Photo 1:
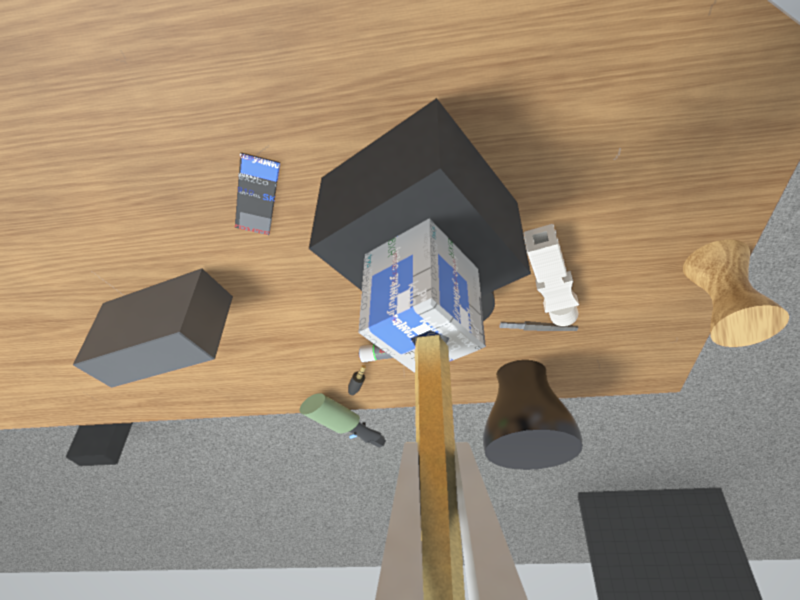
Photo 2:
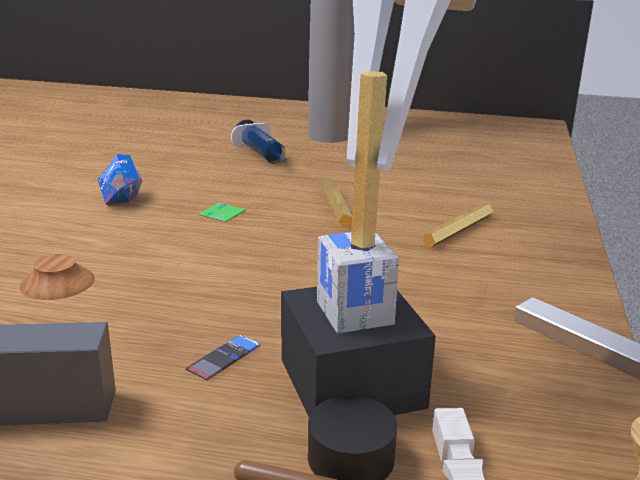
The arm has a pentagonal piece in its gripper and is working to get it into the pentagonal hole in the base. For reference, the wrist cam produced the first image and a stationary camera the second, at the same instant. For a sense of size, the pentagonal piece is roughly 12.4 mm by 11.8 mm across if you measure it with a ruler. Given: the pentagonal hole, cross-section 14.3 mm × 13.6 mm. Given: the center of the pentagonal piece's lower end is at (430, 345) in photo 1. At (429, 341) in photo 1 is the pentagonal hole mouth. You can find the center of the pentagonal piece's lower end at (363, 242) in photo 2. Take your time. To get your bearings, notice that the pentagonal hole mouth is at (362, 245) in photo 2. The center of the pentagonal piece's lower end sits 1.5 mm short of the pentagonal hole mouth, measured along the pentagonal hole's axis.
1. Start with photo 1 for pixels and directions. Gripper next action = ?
Turn the pentagonal piece 26.3° anticlockwise, as seen from its tail end. Then push it straight in.
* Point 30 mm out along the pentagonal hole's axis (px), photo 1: (431, 417)
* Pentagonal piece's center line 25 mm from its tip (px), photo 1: (433, 407)
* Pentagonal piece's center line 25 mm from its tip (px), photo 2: (365, 197)
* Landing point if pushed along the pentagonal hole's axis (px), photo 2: (362, 245)
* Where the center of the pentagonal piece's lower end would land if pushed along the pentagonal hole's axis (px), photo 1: (430, 341)
